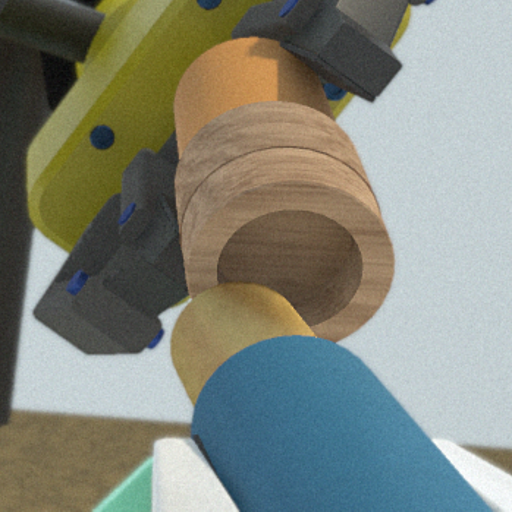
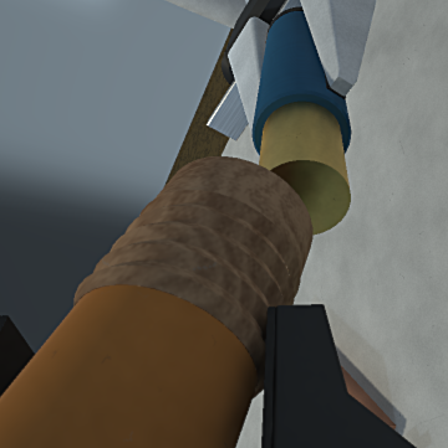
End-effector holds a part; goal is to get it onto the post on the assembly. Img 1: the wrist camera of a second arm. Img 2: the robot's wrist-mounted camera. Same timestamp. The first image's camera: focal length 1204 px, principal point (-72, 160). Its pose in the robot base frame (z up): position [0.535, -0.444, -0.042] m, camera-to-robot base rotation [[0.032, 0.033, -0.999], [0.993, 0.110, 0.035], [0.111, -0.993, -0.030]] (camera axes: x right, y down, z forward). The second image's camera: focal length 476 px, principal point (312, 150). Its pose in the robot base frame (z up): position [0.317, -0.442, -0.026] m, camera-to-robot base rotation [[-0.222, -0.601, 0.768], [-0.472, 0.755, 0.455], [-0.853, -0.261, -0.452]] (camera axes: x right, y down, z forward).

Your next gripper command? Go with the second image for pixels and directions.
Swing the part's rear end 14 degrees right, pivoting on its leading end. Move the part 11.2 mm right and 2.4 mm towards the camera. Then push it straight on.
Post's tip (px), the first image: (235, 343)
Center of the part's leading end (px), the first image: (289, 271)
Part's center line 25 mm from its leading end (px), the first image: (267, 184)
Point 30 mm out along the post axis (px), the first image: (187, 266)
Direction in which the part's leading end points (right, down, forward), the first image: [-0.13, 0.45, -0.89]
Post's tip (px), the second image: (302, 200)
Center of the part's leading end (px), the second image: (238, 220)
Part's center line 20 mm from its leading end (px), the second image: (187, 311)
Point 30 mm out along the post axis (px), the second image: (305, 344)
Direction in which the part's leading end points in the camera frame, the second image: [0.22, -0.51, 0.83]
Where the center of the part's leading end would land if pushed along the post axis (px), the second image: (240, 206)
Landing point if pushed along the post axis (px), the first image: (297, 281)
